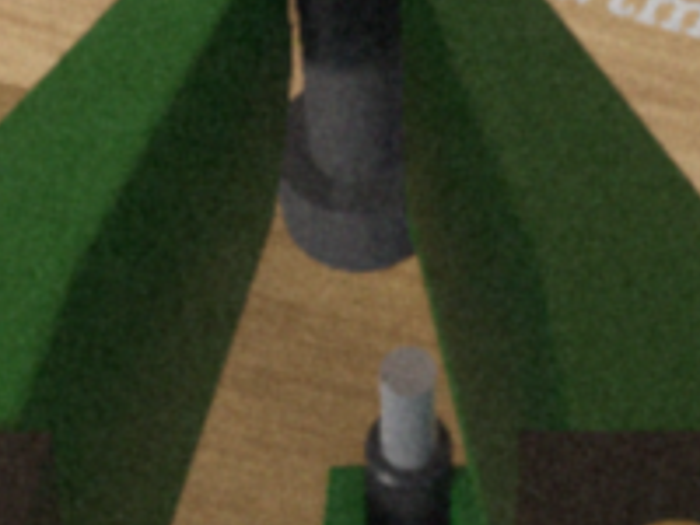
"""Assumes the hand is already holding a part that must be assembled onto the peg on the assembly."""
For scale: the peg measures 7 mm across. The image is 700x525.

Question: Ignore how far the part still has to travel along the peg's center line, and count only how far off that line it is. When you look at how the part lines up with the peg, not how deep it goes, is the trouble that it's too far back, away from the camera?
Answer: Yes

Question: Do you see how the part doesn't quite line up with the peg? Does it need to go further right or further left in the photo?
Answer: It needs to go further right.

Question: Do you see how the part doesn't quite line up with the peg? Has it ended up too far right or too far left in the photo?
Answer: It's ended up too far left.

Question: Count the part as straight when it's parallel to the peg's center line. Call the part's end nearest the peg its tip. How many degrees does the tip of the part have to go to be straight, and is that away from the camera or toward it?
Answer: 5°, toward the camera

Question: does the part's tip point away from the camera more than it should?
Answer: yes
